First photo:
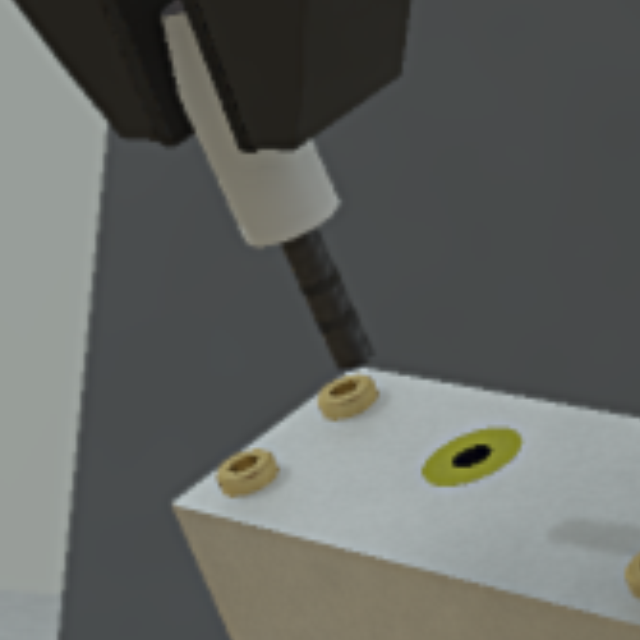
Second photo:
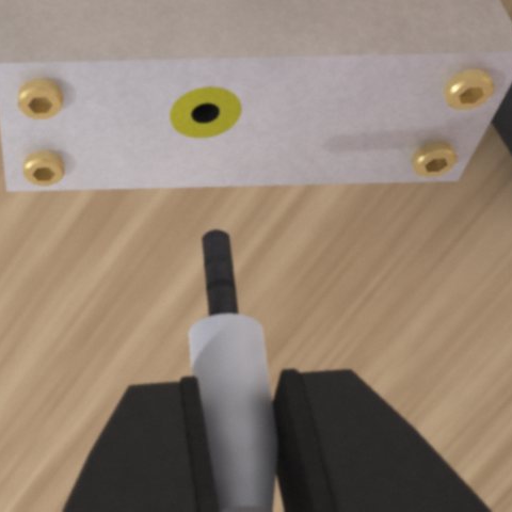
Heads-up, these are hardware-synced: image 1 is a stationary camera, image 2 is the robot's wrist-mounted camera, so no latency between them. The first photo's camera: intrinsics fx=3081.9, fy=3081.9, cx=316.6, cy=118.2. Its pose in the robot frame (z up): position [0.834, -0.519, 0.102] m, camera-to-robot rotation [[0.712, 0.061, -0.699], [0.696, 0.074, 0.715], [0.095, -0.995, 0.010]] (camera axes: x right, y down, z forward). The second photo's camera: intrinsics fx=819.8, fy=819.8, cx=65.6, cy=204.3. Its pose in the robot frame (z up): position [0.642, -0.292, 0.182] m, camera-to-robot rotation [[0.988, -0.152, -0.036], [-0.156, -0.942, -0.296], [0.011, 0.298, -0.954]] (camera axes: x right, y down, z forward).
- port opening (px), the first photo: [472, 456]
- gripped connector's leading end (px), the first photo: [357, 364]
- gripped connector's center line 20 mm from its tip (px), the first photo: [263, 157]
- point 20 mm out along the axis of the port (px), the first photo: [392, 259]
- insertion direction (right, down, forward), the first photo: [0.35, 0.88, 0.33]
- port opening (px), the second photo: [205, 113]
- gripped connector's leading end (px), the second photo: [215, 235]
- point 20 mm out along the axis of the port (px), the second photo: [227, 236]
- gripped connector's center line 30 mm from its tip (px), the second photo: [239, 469]
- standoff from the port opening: 14.2 mm
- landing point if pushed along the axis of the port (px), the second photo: [201, 152]
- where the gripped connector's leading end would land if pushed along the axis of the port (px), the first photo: [415, 504]
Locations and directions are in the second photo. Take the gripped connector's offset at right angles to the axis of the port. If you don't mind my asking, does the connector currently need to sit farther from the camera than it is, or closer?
closer
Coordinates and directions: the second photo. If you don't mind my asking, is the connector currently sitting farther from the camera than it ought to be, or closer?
farther
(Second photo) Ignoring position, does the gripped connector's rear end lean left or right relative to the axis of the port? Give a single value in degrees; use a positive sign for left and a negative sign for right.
3
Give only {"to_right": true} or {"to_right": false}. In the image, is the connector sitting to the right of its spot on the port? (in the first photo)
{"to_right": false}
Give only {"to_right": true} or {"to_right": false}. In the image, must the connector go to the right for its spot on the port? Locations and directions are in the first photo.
{"to_right": true}
